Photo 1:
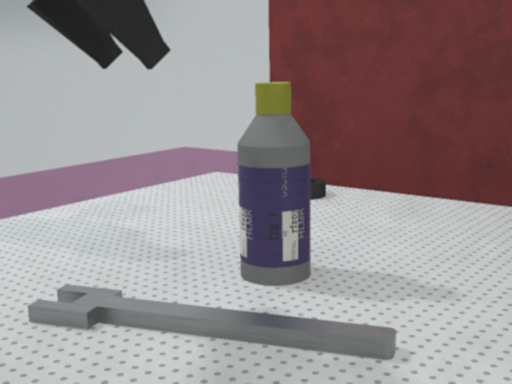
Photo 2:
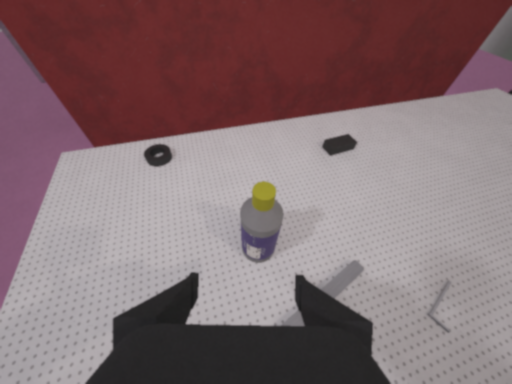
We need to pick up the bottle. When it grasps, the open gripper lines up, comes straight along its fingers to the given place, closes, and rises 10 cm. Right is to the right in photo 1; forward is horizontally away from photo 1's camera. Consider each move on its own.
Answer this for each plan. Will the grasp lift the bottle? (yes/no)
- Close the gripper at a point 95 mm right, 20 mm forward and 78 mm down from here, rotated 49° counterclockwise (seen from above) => no
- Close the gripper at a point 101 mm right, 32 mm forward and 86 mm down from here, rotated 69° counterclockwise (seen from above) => yes
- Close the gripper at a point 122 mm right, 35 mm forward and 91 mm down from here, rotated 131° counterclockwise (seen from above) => no
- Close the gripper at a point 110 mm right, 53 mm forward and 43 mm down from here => yes
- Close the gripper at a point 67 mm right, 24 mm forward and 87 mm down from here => no
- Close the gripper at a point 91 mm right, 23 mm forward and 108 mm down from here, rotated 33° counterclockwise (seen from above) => no
